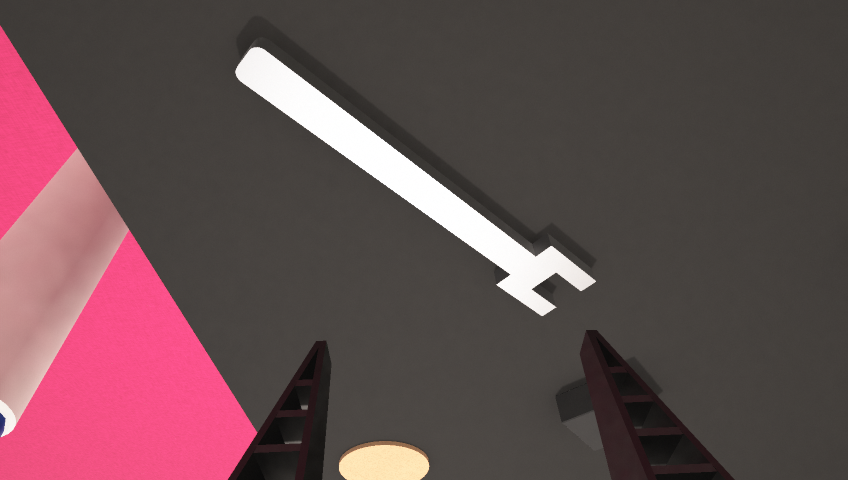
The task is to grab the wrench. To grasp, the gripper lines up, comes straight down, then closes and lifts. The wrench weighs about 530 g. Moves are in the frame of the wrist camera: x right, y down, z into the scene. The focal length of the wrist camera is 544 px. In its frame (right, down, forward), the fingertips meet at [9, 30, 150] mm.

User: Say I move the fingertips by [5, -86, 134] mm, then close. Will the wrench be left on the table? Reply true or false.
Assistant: true

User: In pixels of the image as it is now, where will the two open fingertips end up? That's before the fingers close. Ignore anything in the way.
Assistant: [384, 134] and [518, 129]

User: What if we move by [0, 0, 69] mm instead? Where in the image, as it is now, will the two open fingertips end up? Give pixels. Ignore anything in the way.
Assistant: [359, 316] and [532, 309]

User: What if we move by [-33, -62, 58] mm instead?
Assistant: [268, 157] and [451, 151]
